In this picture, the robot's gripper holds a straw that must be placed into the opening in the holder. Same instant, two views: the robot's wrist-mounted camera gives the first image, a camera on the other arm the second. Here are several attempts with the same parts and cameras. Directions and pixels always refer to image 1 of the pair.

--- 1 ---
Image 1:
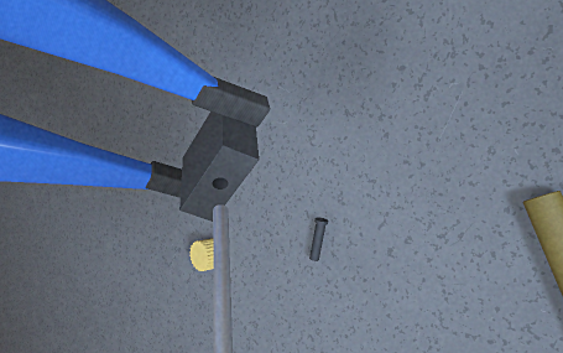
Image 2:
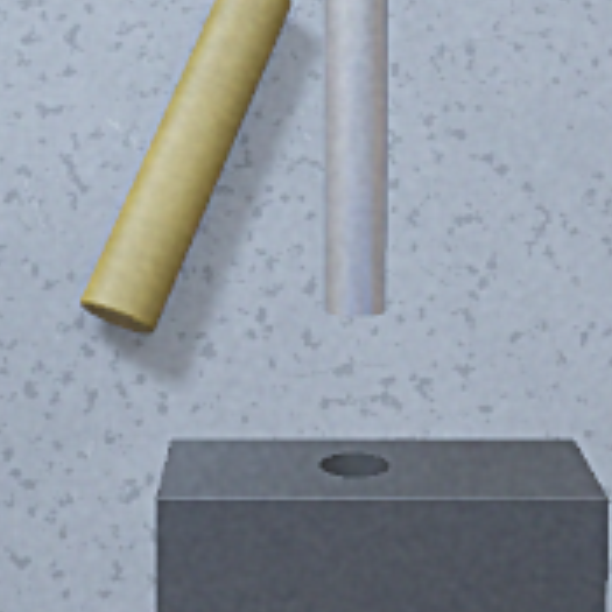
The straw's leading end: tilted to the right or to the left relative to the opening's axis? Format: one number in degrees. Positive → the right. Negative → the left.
0

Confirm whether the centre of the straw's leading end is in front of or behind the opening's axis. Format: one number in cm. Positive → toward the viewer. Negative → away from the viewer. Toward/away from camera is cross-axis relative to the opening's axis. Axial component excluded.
0.00
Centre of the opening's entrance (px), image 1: (220, 183)
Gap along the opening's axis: 1.41 cm

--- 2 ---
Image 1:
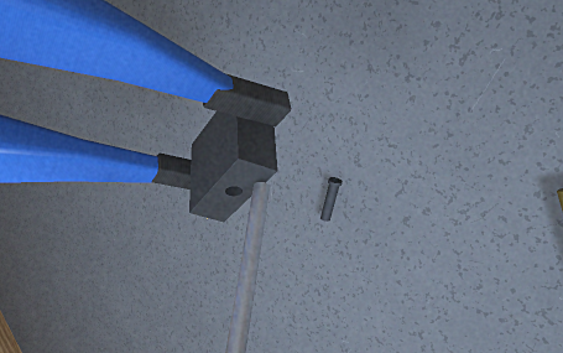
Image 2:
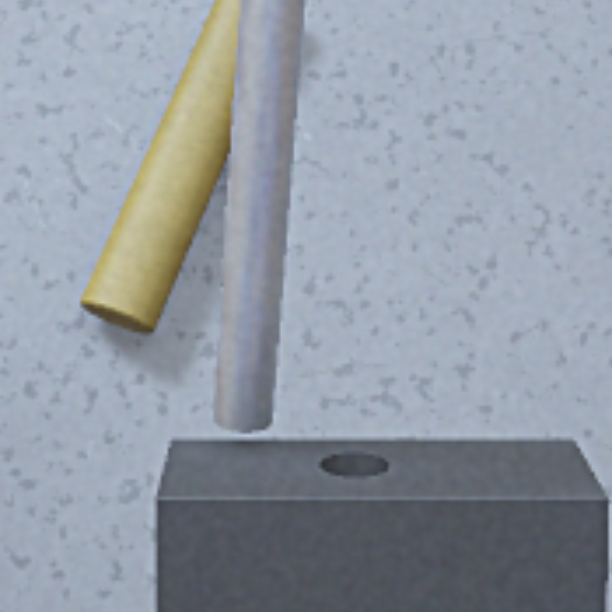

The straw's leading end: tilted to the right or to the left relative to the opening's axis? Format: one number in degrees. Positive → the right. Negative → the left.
10

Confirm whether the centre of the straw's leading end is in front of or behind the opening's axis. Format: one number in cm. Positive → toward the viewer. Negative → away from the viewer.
0.60
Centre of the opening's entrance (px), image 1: (233, 191)
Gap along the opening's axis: 0.26 cm

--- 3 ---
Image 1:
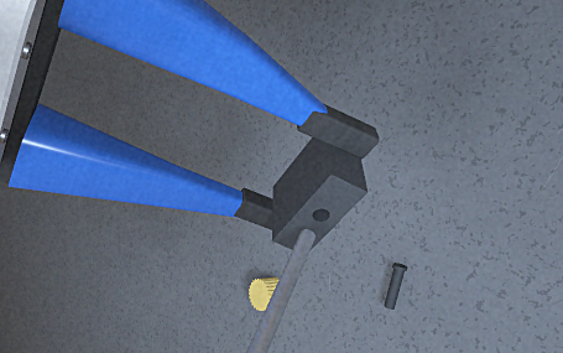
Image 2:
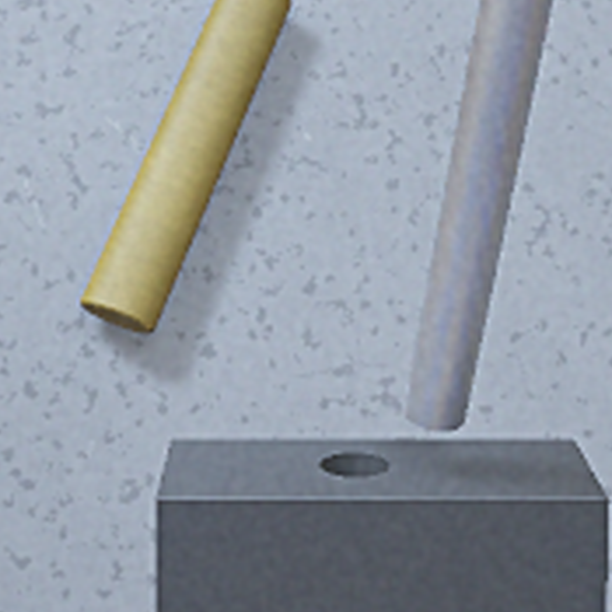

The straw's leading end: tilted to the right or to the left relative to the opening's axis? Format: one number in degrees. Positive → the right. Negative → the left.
18

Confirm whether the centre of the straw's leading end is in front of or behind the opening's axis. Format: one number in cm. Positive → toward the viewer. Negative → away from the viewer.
-0.46
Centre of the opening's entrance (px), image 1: (321, 215)
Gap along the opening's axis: 0.52 cm
